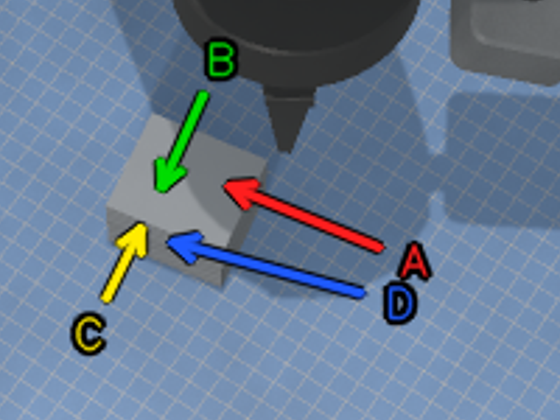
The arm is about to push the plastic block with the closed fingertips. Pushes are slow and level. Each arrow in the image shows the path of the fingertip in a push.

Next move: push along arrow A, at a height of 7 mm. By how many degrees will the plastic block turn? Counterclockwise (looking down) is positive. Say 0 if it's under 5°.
23
